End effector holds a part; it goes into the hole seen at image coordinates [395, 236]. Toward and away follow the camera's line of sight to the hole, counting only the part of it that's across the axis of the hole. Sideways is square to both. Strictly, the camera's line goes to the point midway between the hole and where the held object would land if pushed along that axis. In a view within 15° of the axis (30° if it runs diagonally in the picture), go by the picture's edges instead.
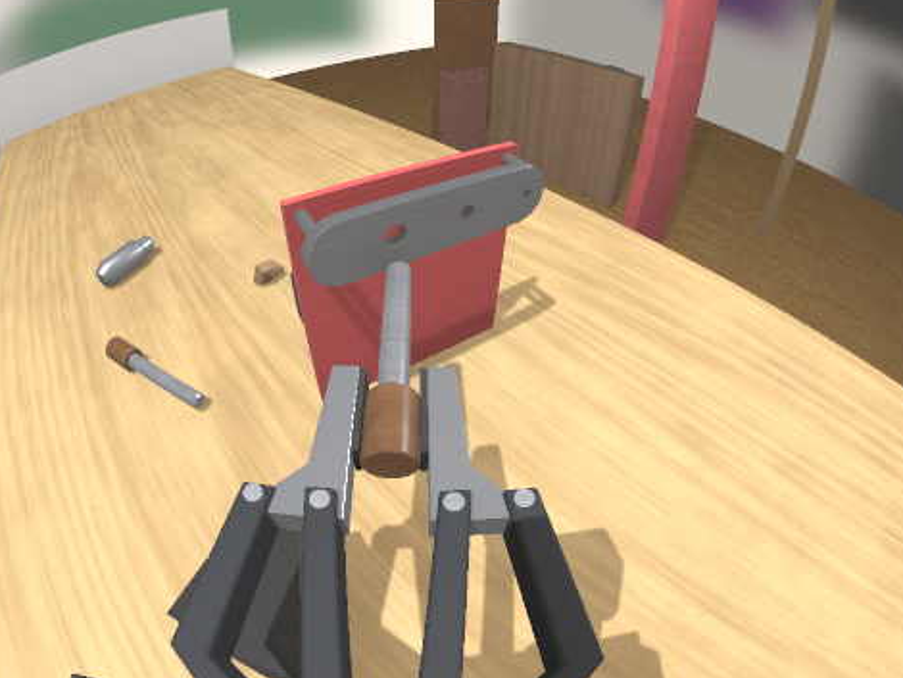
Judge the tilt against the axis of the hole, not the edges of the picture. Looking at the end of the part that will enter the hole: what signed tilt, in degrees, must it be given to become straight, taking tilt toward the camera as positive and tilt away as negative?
19°
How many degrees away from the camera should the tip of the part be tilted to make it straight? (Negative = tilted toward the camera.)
-19°
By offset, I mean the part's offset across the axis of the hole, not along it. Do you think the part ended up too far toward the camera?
No
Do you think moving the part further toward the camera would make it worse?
No
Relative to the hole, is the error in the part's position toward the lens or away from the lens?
Away from the lens
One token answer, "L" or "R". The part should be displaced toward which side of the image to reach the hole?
R
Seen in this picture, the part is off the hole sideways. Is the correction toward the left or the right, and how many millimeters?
Toward the right, 8 mm
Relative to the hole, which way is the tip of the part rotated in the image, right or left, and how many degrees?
Right, 25 degrees
